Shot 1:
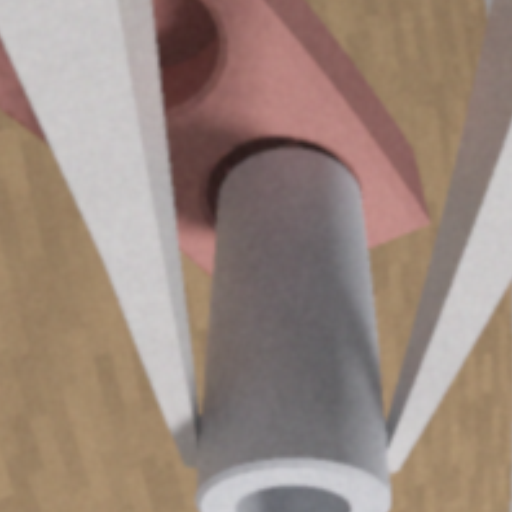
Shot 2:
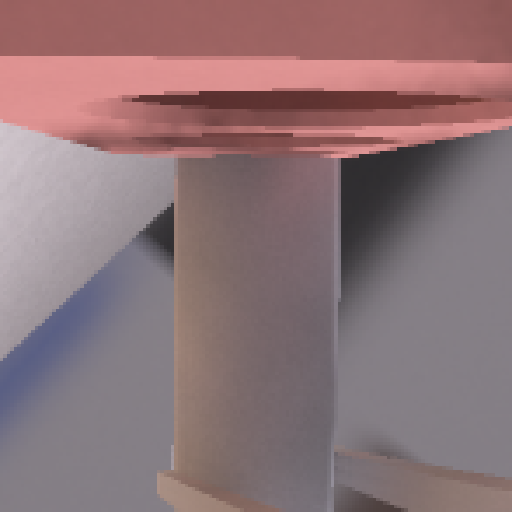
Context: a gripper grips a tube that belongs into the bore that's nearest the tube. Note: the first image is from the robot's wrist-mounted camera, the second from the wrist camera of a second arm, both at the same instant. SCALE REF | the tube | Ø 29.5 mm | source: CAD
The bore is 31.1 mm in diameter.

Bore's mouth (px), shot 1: [280, 199]
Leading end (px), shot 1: [290, 204]
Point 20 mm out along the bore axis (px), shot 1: [280, 264]
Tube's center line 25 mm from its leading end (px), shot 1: [291, 288]
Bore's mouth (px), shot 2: [250, 152]
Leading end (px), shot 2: [257, 157]
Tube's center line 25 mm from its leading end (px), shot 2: [256, 297]
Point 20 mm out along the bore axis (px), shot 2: [249, 266]
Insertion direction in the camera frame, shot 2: [0.01, -1.00, 0.08]
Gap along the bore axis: 1 mm
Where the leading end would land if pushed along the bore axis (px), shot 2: [257, 153]
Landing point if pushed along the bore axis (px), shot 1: [290, 202]

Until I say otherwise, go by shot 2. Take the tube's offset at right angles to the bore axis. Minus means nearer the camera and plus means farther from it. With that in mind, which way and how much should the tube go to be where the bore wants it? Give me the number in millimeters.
-2 mm
